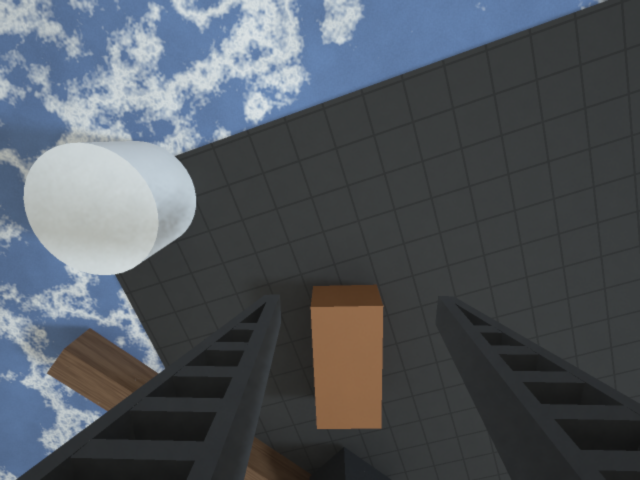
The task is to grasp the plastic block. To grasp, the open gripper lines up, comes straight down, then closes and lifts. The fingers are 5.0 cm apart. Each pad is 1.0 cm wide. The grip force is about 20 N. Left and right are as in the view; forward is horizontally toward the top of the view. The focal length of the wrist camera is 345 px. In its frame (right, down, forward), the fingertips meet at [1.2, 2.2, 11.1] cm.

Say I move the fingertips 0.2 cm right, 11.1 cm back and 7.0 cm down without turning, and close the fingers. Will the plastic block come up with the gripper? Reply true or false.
true
